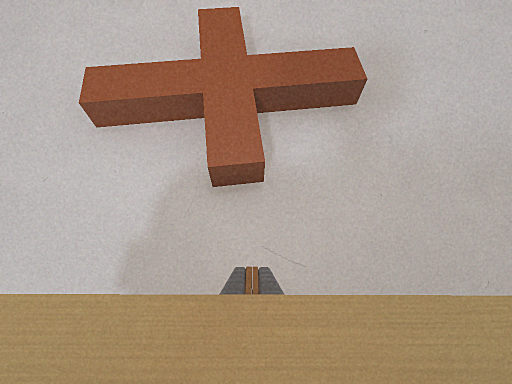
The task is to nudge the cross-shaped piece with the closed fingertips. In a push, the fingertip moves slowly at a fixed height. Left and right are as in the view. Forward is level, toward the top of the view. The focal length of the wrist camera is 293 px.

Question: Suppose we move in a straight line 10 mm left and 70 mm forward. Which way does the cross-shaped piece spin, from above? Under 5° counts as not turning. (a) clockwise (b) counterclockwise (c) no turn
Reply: c
